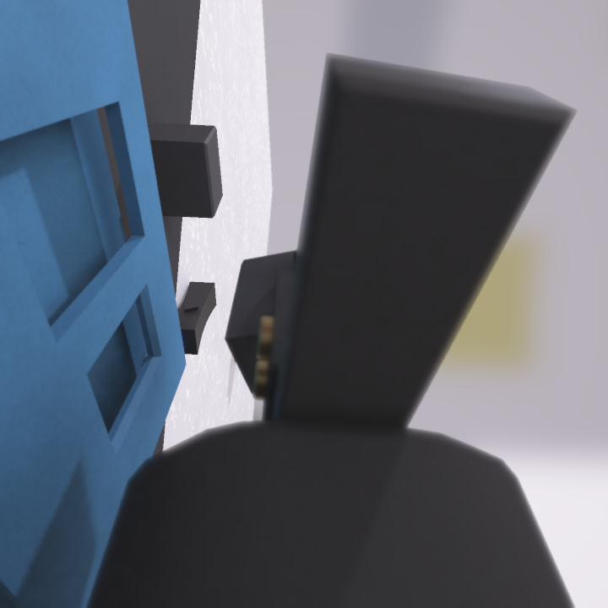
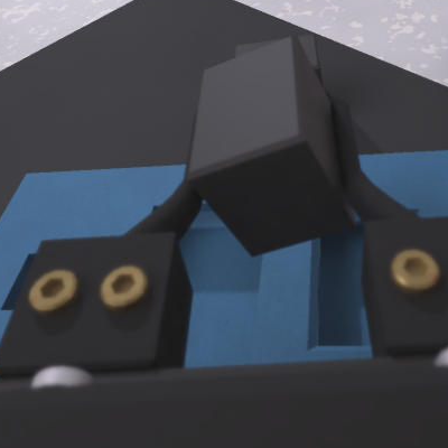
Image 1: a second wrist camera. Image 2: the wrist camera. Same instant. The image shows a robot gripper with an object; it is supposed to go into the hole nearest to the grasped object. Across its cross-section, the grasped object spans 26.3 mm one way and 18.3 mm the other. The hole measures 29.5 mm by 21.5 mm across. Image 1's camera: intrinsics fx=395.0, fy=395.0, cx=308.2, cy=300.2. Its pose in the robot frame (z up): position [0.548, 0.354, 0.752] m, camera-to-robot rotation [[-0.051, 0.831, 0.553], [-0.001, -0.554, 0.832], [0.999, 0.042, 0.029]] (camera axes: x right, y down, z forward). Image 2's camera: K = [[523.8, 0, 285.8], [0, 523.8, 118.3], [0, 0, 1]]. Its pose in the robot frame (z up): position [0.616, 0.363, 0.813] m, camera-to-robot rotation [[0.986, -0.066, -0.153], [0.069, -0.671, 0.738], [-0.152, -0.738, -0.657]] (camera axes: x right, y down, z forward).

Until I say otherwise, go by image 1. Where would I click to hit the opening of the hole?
(132, 363)
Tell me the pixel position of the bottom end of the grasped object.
(245, 325)
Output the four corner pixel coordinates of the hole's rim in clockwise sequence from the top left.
(145, 291), (159, 355), (117, 445), (92, 374)
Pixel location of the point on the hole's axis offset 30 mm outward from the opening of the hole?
(259, 367)
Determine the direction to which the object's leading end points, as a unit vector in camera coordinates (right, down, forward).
[-0.98, 0.16, 0.13]
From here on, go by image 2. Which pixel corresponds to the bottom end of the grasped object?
(300, 184)
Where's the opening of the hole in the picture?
(368, 273)
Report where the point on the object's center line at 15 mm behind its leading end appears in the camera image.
(265, 129)
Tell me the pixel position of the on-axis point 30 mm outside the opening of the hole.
(360, 178)
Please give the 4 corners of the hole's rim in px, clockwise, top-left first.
(319, 218), (413, 214), (430, 342), (315, 342)
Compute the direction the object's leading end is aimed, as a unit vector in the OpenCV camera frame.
[0.40, 0.68, 0.61]
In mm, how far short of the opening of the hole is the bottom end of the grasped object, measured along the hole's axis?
26.8 mm
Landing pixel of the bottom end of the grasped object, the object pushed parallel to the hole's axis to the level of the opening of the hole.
(316, 266)
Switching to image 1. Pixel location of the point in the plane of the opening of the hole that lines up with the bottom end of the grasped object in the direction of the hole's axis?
(126, 320)
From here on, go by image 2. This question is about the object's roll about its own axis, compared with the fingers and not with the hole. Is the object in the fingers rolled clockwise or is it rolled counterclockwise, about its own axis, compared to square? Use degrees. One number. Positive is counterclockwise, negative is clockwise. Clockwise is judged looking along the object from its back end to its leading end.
0
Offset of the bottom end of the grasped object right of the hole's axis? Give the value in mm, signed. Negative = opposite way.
-10.7
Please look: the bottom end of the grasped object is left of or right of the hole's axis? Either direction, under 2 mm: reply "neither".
Left
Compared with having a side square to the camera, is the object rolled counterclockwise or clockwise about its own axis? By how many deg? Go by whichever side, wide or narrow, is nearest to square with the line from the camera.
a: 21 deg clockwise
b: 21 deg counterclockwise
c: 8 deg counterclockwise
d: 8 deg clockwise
a
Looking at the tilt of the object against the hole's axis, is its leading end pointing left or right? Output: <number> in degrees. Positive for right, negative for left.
+15
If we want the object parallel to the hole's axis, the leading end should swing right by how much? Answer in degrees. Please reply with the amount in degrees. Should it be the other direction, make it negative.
-15
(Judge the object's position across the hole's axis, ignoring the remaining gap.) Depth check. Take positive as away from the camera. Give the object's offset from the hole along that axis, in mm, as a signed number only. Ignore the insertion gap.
+3.3
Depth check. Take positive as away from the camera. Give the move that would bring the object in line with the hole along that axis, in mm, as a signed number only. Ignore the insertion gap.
-3.3
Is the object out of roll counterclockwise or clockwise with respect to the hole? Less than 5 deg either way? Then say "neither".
Counterclockwise
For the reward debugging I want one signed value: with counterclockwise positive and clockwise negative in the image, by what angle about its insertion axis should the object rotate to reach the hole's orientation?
-6°
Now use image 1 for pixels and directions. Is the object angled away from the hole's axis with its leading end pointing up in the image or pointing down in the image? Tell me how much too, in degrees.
Down, 10 deg
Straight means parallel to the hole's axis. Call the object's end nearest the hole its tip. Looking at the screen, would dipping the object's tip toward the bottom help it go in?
No
